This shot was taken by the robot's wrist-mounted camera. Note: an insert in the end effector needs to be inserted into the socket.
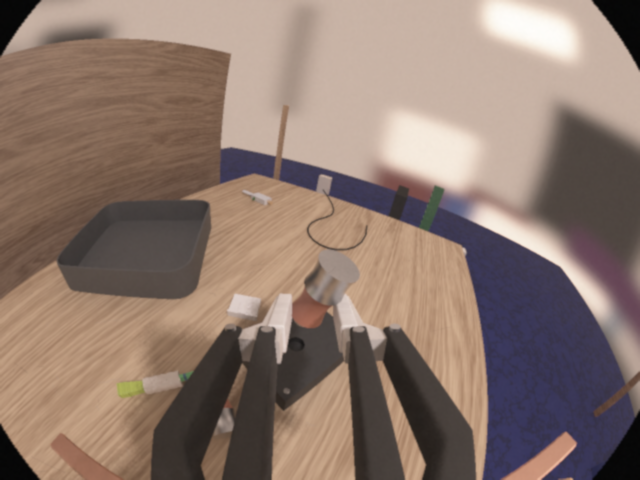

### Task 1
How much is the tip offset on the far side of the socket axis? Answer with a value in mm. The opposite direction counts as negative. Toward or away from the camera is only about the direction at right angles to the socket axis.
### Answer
-10.8
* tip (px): [301, 319]
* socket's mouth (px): [296, 344]
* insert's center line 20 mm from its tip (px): [316, 299]
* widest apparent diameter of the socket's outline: 17 px
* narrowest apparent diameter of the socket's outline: 14 px
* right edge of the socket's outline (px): [304, 345]
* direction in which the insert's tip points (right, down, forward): [-0.42, 0.76, 0.49]
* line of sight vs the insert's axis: 42 deg
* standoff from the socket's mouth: 45.7 mm
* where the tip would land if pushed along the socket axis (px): [294, 355]
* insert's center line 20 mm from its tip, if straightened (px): [306, 297]
